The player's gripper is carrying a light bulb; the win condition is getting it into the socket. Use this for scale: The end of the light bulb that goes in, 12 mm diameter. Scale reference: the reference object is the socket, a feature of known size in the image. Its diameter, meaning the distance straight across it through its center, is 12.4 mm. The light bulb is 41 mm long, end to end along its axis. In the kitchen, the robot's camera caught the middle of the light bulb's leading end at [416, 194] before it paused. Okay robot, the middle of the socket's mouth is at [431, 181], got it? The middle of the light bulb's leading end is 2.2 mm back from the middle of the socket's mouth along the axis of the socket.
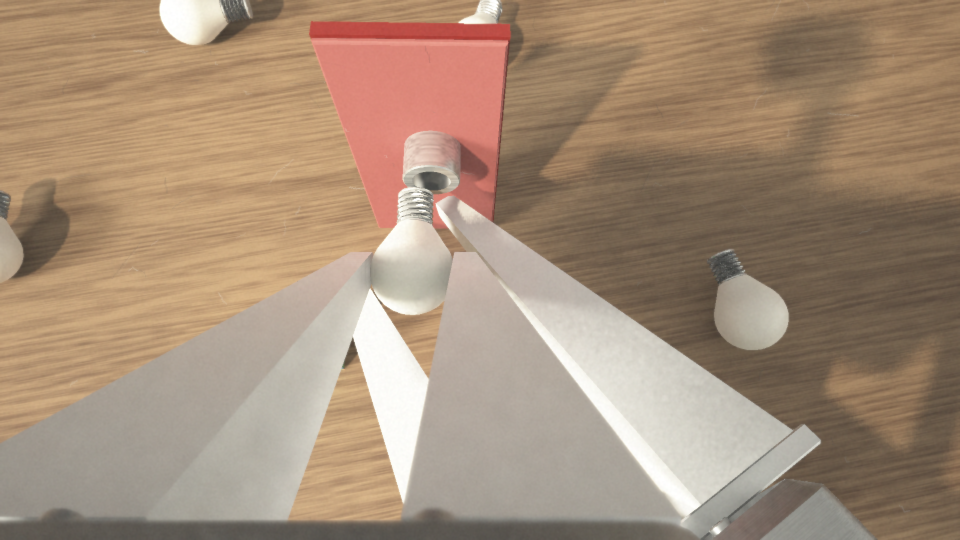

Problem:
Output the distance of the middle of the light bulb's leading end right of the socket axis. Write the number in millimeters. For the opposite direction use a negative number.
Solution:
-4.8
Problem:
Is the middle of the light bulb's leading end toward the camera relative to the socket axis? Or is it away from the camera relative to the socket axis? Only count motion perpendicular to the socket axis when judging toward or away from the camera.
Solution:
away
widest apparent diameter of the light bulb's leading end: 35 px
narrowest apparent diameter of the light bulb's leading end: 16 px
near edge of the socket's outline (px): [432, 171]
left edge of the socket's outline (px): [412, 180]
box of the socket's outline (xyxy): [412, 171, 450, 190]
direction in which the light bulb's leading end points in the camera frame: [0.00, -0.94, 0.34]
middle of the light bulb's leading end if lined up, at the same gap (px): [431, 187]
